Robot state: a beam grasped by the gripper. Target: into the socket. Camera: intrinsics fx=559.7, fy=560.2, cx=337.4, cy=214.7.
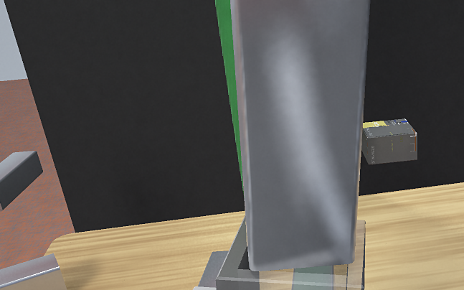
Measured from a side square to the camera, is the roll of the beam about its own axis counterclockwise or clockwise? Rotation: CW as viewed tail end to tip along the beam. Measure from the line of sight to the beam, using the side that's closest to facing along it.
counterclockwise
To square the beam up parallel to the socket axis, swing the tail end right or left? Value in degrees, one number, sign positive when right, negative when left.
1
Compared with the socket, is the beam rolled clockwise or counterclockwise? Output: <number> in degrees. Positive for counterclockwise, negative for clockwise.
13
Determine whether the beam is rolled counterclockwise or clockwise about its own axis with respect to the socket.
counterclockwise
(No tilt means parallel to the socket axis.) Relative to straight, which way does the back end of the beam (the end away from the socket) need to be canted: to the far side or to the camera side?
Far side
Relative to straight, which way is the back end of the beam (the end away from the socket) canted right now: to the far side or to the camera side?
Camera side
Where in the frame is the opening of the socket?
(298, 245)
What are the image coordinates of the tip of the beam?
(297, 236)
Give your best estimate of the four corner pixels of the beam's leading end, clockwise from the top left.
(245, 212), (338, 206), (356, 263), (249, 272)
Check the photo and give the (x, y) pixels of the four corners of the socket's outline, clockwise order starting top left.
(257, 220), (350, 225), (346, 275), (237, 269)
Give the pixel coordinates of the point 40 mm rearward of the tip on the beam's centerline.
(295, 35)
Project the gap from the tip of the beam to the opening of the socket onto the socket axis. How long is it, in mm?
2.0 mm
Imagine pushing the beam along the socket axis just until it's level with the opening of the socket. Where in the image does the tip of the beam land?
(297, 245)
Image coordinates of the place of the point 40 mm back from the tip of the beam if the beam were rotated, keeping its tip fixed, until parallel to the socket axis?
(298, 28)
